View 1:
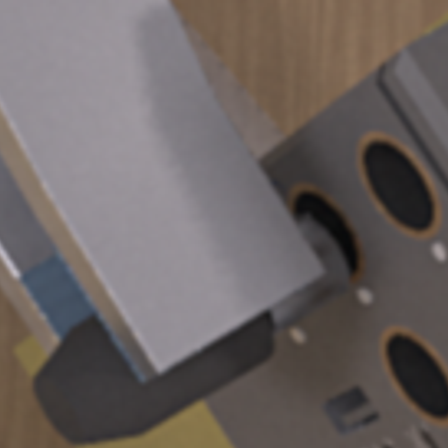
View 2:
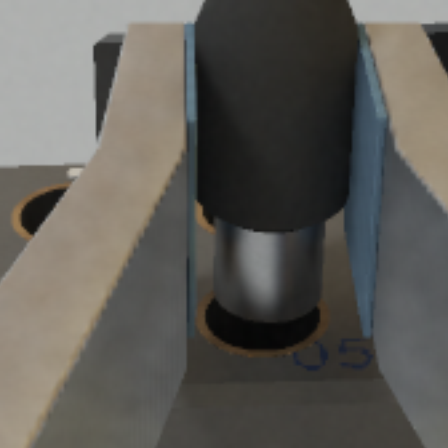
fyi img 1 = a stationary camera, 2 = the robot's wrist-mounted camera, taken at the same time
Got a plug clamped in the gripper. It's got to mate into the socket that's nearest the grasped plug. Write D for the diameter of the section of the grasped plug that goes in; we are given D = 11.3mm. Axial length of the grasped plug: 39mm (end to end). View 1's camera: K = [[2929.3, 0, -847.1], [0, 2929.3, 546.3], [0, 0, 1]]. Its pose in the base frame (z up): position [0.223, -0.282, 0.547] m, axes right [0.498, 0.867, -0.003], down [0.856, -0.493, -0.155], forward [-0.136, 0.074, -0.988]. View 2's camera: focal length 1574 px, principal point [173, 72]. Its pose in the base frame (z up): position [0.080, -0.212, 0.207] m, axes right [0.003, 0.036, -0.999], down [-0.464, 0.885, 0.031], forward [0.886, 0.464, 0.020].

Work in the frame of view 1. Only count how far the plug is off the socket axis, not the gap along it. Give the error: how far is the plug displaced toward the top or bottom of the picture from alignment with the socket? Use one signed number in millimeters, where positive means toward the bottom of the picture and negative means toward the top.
+2 mm

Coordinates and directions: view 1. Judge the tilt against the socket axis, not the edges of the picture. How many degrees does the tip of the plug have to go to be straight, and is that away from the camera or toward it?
2°, away from the camera

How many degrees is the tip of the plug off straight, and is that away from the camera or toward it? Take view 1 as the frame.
2°, toward the camera
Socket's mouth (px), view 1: [326, 233]
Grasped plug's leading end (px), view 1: [330, 247]
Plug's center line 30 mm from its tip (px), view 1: [120, 372]
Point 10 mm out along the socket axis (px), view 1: [257, 273]
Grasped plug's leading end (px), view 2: [267, 303]
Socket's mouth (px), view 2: [262, 315]
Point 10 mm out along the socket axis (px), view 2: [261, 234]
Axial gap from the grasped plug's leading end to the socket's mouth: 0 mm
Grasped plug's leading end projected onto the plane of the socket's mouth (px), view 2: [267, 305]
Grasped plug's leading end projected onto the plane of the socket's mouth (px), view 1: [332, 246]
